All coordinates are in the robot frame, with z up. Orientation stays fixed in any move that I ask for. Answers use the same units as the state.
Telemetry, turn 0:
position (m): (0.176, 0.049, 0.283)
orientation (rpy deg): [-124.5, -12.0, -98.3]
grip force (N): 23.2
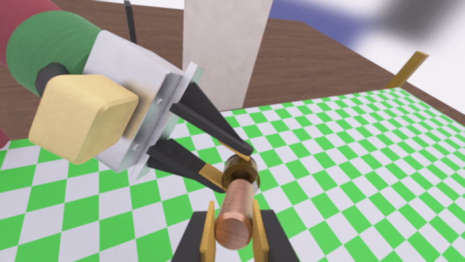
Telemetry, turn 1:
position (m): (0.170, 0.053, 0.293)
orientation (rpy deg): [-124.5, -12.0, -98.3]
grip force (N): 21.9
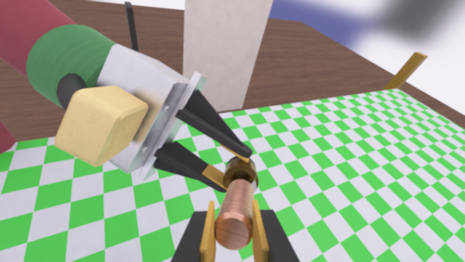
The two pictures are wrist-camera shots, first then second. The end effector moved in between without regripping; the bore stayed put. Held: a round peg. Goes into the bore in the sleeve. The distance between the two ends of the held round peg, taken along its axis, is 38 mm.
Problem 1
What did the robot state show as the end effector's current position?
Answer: (0.170, 0.053, 0.293)
